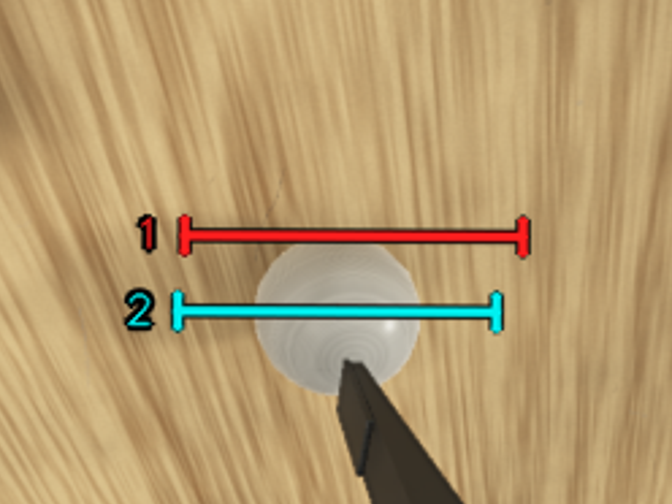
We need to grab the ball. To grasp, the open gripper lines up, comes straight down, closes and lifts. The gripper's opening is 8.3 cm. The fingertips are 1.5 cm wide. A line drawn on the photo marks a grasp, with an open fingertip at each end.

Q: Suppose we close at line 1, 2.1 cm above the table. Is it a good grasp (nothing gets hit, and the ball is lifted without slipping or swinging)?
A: No
